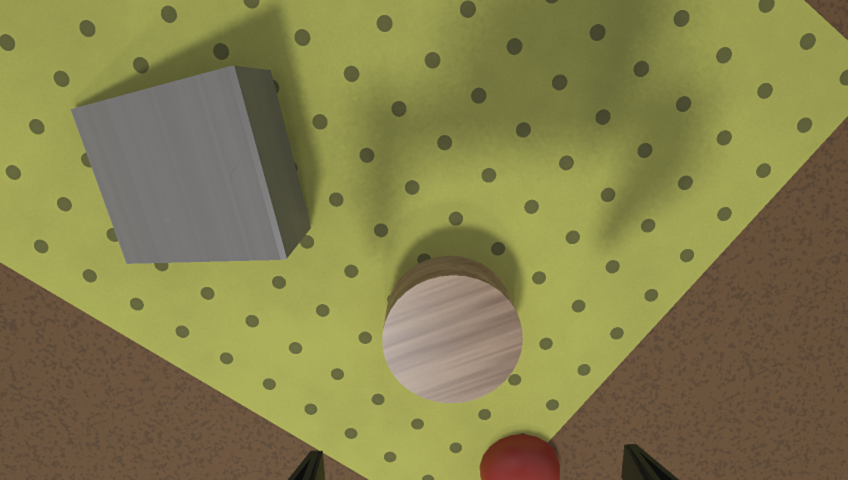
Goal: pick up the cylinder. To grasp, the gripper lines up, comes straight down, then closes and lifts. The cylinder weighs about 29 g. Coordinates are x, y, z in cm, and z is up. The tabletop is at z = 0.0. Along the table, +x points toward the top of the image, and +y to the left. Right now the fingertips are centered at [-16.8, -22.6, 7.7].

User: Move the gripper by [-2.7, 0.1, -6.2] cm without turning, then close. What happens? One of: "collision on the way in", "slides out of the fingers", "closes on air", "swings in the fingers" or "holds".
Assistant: closes on air

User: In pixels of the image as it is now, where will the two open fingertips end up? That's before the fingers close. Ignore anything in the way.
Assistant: [353, 418] and [557, 414]

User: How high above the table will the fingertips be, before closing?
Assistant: 1.5 cm
